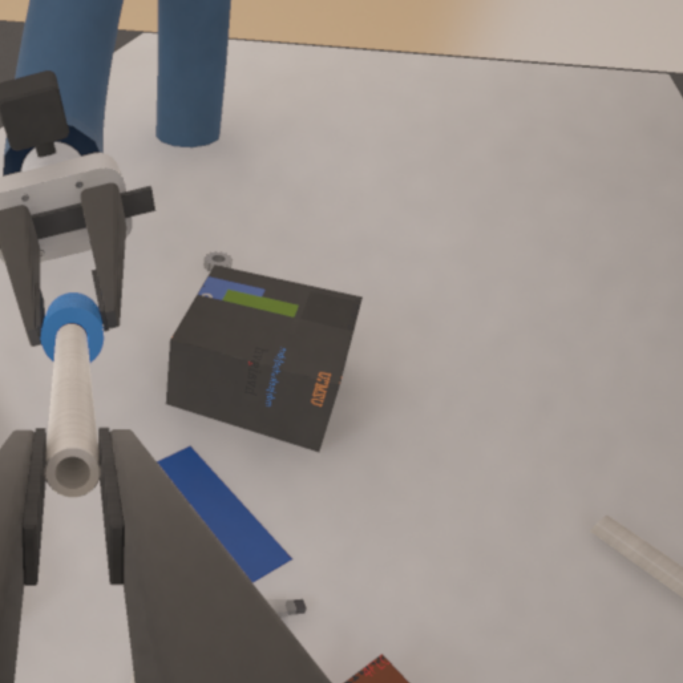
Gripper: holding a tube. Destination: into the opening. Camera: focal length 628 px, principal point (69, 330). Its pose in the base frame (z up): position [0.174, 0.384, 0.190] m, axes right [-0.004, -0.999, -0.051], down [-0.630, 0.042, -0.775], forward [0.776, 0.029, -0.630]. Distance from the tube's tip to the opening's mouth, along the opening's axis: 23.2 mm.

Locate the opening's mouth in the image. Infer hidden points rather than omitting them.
(72, 338)

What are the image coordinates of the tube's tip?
(71, 339)

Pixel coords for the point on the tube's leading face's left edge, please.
(56, 339)

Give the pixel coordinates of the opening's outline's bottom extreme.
(72, 353)

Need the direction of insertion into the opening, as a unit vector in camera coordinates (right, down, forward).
[0.02, -0.23, 0.97]

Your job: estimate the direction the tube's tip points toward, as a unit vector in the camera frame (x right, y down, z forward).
[0.00, -0.23, 0.97]

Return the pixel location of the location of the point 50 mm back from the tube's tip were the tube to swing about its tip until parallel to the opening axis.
(69, 378)

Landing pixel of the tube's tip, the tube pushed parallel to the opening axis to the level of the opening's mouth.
(72, 325)

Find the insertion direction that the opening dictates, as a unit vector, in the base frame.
[0.90, 0.00, -0.43]

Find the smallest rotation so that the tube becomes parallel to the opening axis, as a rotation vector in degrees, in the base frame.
[0, 0, -1]

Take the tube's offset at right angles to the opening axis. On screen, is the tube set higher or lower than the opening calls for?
higher

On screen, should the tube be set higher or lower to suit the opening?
lower

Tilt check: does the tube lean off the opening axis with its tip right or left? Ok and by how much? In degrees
left, 1 degree
